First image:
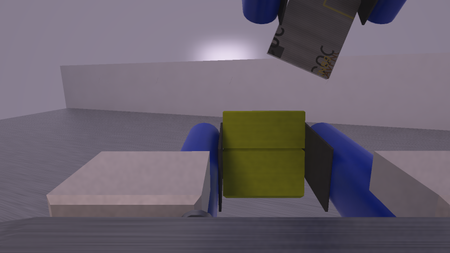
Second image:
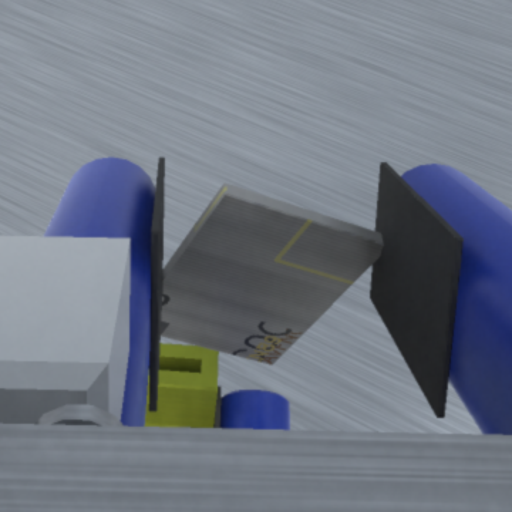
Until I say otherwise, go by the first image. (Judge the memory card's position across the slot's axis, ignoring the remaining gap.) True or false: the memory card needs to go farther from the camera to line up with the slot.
True
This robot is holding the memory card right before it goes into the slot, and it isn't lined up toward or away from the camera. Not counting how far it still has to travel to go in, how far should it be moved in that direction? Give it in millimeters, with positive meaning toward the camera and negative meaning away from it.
-3.1 mm
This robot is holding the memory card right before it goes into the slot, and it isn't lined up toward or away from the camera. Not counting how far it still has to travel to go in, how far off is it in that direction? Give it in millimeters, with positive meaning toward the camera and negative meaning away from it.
+3.1 mm
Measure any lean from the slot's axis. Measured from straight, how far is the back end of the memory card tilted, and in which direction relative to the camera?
6.7°, away from the camera
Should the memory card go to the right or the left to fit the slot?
It should go to the left.
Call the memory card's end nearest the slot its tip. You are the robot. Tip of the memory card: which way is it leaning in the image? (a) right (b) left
b
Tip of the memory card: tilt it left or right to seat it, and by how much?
Right by 22.0°
